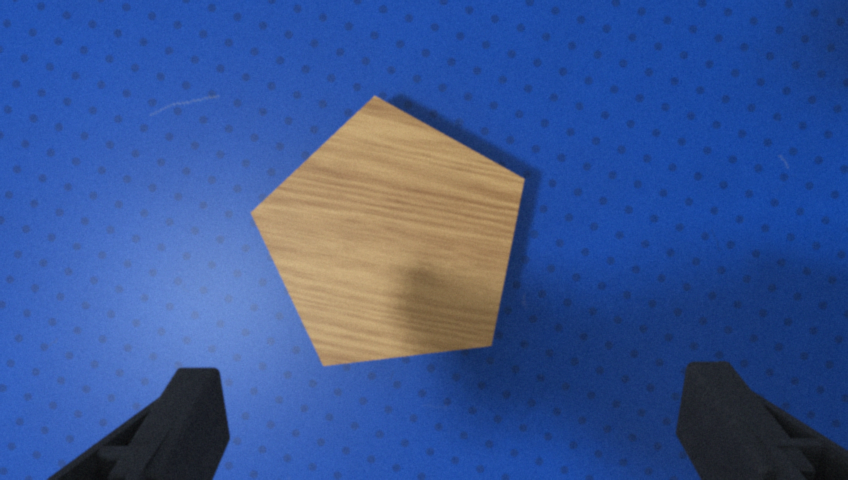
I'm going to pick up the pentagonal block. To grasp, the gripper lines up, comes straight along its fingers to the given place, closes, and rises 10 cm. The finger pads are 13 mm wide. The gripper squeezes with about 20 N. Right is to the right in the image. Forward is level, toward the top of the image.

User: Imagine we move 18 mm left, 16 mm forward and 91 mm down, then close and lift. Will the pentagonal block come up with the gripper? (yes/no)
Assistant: yes

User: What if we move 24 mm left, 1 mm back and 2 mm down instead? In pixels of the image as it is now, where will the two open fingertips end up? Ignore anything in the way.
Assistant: [100, 408] and [546, 403]

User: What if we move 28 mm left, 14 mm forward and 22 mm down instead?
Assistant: [129, 310] and [510, 306]

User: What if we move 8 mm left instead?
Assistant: [182, 404] and [636, 398]

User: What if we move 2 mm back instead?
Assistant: [226, 414] and [679, 409]

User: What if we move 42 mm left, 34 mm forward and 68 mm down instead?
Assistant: [152, 216] and [438, 212]

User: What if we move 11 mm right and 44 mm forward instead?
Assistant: [283, 163] and [743, 156]
